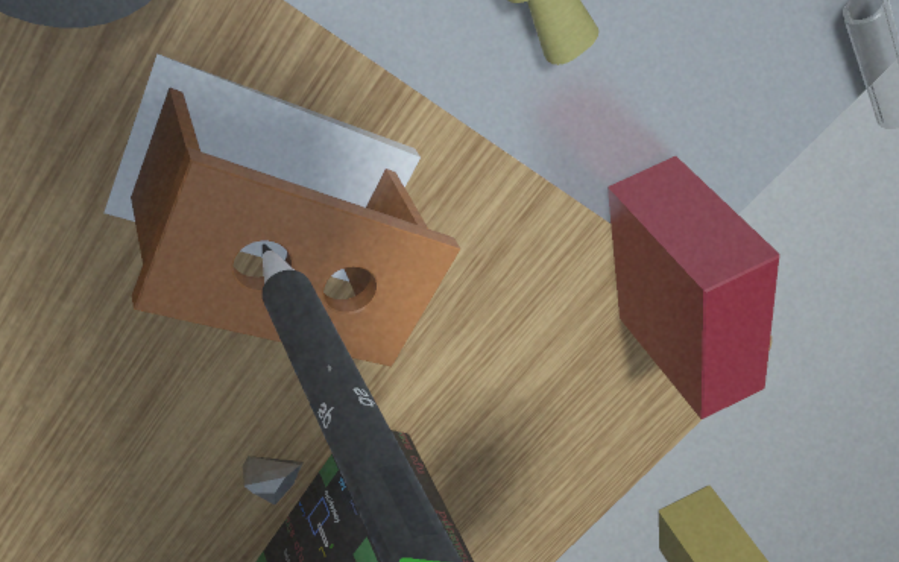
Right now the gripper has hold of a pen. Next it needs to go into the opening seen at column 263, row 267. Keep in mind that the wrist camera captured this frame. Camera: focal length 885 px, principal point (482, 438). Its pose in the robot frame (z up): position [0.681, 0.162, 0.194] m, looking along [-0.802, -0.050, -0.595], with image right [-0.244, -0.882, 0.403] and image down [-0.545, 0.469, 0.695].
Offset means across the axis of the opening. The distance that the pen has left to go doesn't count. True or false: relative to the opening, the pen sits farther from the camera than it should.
False
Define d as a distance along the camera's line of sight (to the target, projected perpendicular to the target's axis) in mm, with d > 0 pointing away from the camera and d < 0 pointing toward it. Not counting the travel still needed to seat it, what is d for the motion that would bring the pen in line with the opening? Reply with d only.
10.0
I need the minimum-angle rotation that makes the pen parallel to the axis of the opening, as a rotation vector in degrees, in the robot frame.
[-4, -3, 0]
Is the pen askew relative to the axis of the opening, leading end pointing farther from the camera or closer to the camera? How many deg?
farther, 4°
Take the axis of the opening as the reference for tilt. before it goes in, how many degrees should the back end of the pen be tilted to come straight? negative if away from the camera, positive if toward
-4°
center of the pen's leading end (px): (264, 246)
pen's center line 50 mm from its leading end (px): (339, 396)
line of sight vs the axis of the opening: 35°
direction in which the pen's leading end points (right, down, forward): [-0.40, -0.62, 0.68]
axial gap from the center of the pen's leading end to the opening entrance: 7.8 mm
